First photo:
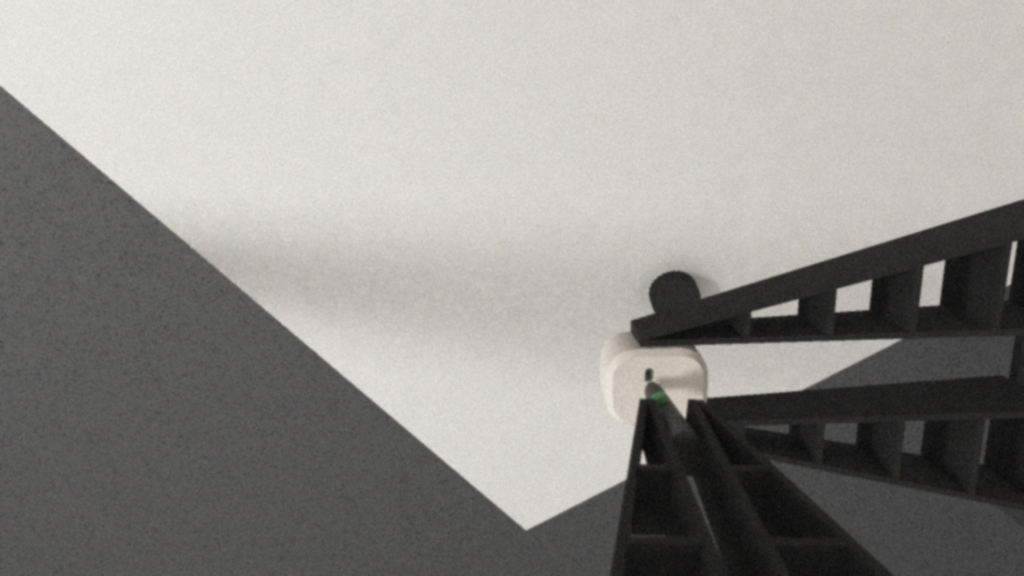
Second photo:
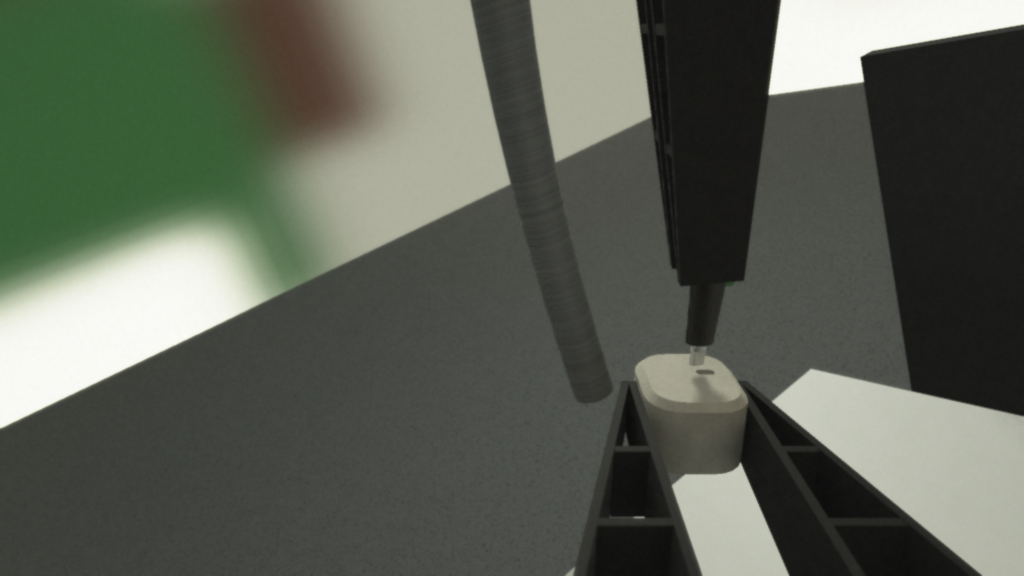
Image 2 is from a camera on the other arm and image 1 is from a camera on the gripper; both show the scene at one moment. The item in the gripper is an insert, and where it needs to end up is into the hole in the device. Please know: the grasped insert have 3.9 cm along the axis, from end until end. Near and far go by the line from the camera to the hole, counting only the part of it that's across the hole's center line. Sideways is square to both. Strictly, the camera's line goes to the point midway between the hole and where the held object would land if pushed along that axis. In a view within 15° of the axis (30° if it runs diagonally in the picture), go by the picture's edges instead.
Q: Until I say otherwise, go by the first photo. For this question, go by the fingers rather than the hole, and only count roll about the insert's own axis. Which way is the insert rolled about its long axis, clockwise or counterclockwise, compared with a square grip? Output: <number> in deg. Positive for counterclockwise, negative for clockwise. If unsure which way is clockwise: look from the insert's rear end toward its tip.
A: 26
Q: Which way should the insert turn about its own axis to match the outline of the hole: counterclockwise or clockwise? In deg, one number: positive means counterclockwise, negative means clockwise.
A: -24
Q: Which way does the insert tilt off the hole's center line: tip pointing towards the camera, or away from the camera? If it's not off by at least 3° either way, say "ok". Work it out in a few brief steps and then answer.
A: Tip at (650, 386)
30 mm back along its center line: (677, 434)
If it were straight, that would be at (674, 440)
The difference has a component of 4.1 px towards the camera
At about 4.18 px/mm, that's 4.1 / 4.18 = 1.0 mm
Its rear end leans asin(1.0 / 30) = 2° that way, so its tip points away from the camera
Answer: ok
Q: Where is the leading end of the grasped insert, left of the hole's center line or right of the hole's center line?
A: Left
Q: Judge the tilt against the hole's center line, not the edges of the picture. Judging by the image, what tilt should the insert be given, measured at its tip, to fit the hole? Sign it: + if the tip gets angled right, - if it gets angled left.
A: 2°
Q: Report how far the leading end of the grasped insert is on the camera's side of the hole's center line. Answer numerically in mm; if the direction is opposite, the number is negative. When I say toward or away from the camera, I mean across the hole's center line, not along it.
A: -2.0
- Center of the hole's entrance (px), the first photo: (649, 375)
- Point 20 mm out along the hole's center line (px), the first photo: (664, 408)
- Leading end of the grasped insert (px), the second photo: (696, 363)
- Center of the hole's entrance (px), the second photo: (705, 372)
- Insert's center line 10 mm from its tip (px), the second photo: (702, 322)
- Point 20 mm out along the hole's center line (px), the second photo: (713, 286)
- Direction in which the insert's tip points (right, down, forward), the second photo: [-0.05, 0.93, 0.35]
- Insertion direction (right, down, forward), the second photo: [0.00, 0.94, 0.33]
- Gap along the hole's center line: 2.0 mm
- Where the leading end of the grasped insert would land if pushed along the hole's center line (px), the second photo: (695, 372)
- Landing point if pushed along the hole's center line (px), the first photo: (649, 383)
